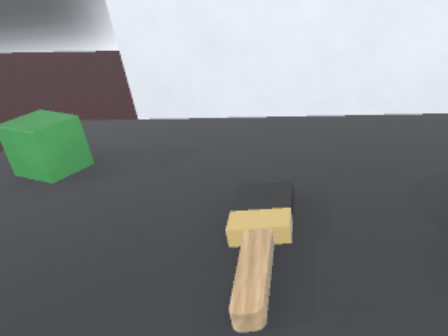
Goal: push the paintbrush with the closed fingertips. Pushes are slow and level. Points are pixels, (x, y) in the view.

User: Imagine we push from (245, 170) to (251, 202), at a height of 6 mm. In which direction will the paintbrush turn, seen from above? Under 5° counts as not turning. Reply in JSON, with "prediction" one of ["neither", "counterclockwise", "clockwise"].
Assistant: {"prediction": "neither"}
